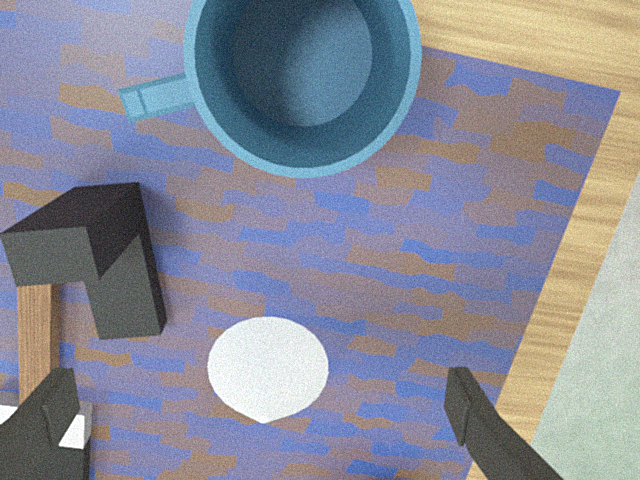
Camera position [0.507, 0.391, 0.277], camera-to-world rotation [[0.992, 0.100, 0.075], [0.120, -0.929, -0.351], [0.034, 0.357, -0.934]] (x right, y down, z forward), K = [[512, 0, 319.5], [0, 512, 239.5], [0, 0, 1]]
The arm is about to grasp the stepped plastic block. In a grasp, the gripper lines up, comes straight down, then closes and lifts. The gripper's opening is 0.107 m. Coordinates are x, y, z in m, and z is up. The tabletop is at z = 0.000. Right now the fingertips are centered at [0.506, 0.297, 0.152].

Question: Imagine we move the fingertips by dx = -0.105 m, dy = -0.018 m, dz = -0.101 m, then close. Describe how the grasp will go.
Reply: It's held firmly, and lifts cleanly.
